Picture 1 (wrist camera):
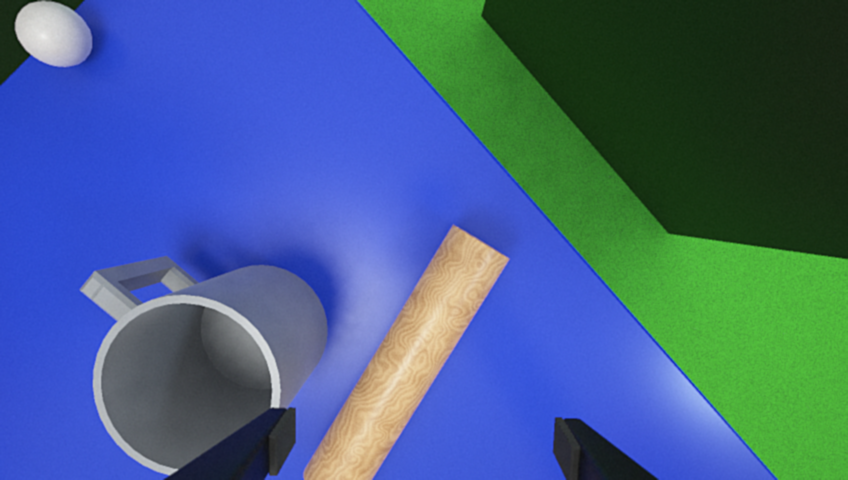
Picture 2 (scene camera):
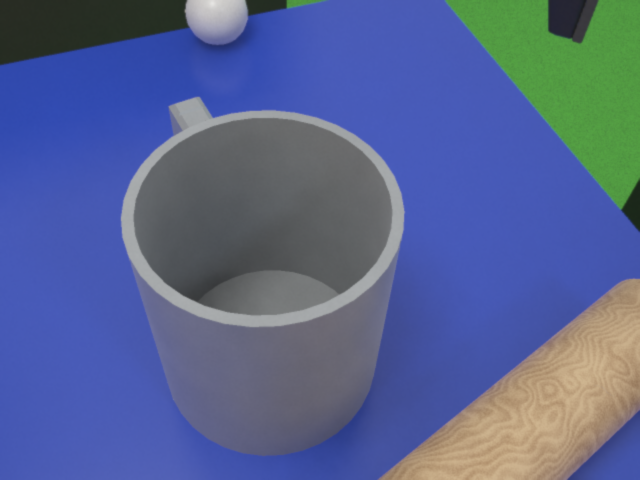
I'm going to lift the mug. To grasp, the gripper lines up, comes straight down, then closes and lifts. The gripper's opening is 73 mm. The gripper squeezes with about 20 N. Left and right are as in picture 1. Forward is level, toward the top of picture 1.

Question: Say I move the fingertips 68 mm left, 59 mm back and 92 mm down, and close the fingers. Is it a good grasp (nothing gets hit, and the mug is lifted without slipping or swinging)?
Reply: No.

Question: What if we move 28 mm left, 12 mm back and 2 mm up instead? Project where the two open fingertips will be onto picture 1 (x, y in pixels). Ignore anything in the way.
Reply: (195, 467) and (453, 477)
